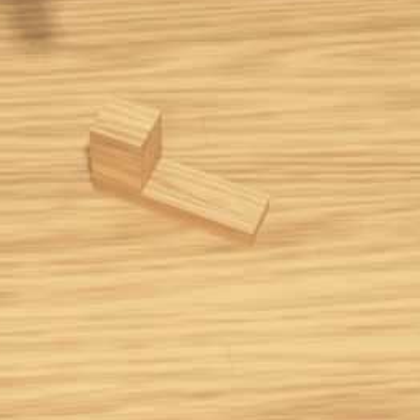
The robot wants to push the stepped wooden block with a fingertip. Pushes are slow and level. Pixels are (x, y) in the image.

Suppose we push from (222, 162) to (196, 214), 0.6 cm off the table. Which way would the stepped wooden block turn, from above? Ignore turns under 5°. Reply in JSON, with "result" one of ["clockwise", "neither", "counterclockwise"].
{"result": "clockwise"}
